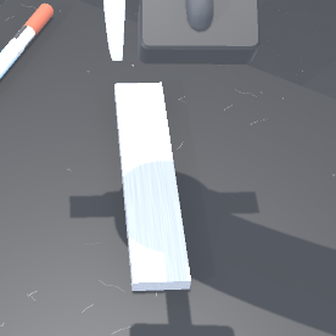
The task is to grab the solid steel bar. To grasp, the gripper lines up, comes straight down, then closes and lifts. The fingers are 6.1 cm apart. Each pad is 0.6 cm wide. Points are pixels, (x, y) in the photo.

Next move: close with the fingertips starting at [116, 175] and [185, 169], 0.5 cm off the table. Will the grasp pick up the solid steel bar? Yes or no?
Yes
